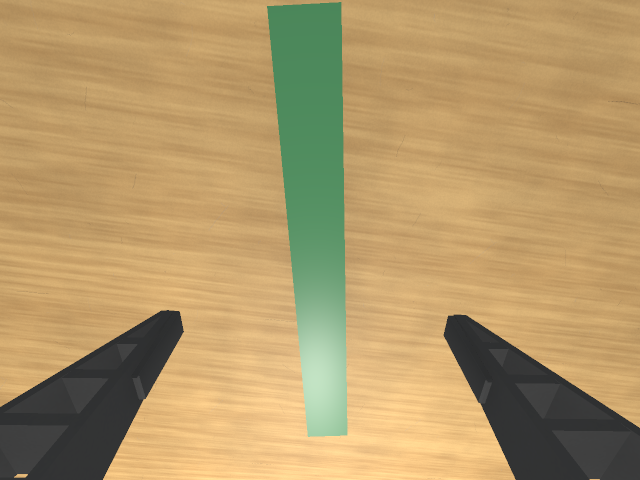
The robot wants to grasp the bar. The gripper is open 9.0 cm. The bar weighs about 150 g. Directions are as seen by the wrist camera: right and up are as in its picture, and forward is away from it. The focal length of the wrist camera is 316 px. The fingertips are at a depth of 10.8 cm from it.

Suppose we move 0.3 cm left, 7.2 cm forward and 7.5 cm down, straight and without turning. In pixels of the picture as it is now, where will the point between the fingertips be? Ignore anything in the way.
(311, 420)

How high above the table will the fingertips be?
4.6 cm

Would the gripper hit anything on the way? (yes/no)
no

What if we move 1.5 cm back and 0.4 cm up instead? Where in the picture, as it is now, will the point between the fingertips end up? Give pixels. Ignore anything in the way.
(313, 324)
